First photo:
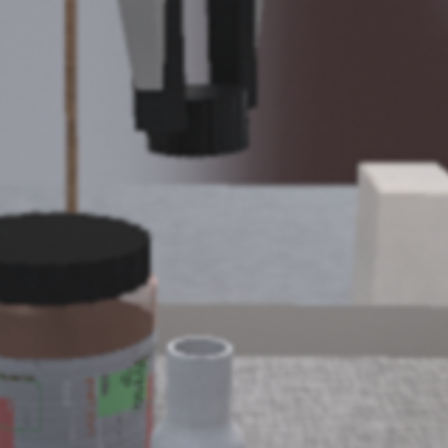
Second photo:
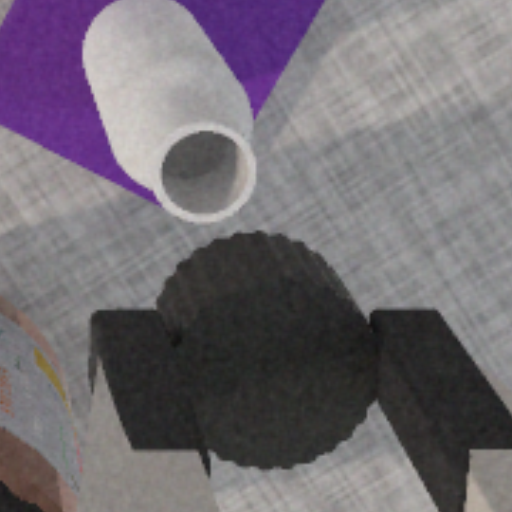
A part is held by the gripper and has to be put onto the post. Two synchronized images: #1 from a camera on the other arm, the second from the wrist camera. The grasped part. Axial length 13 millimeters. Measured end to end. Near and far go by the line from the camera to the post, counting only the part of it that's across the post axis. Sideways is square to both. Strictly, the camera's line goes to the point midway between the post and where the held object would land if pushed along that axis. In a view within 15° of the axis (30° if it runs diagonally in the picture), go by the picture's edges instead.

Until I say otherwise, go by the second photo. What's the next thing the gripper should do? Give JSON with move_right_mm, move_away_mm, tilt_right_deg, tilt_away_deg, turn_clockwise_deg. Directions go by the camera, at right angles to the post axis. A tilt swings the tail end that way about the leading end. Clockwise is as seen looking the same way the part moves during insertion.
{"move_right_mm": 3.2, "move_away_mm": -1.7, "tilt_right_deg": 0, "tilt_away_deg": -2, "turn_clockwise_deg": 0}
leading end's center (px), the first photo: (197, 147)
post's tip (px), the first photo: (199, 347)
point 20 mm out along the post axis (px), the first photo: (201, 265)
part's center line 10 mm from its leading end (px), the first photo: (196, 103)
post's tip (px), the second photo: (204, 173)
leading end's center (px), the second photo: (250, 323)
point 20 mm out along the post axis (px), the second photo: (228, 220)
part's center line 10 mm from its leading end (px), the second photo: (269, 362)
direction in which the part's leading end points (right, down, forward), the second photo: [-0.03, -0.24, 0.97]
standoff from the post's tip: 4.71 cm
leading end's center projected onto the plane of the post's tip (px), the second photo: (189, 192)
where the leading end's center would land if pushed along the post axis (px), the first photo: (193, 342)
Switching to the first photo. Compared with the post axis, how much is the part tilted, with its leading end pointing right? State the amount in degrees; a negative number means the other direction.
2
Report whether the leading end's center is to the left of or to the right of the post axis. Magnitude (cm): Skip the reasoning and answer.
left, 0.14 cm
